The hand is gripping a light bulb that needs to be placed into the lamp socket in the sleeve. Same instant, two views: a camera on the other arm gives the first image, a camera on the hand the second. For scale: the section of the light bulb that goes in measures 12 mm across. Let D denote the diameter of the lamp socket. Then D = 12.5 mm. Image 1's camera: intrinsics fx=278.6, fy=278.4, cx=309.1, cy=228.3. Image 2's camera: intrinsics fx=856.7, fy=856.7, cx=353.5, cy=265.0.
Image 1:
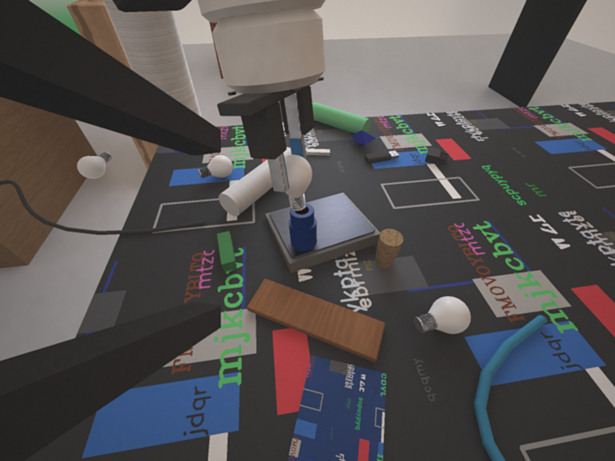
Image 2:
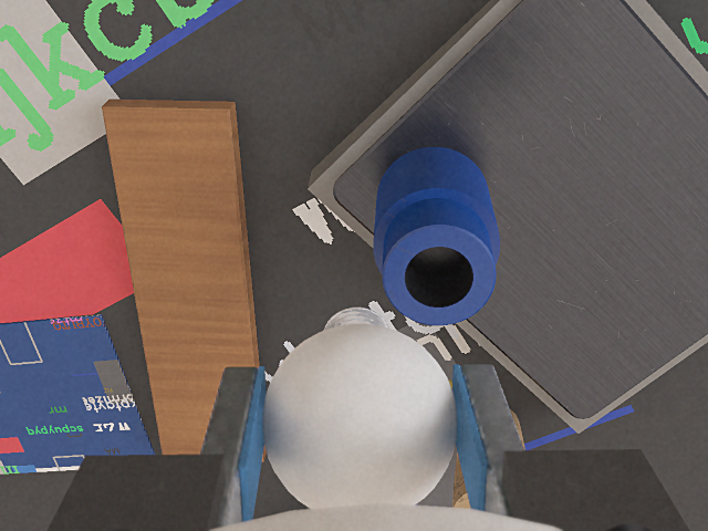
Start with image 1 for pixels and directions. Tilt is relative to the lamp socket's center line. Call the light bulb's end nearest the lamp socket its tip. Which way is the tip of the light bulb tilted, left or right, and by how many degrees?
Right, 4 degrees
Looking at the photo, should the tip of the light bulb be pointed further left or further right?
It should be pointed further left.
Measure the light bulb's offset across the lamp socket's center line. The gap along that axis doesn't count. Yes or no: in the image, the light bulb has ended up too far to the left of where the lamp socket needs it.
Yes
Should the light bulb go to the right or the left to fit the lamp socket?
It should go to the right.
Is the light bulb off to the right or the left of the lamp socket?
It's off to the left.
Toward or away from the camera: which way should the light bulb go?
Away from the camera
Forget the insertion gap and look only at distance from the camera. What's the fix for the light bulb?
Move it away from the camera.
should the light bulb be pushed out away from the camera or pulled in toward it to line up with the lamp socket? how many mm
pushed out away from the camera, 15 mm
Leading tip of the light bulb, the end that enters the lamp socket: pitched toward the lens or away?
Toward the lens
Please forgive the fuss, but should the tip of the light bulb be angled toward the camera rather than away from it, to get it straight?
No
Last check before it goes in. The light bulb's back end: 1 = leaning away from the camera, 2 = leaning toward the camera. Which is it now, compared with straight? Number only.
1
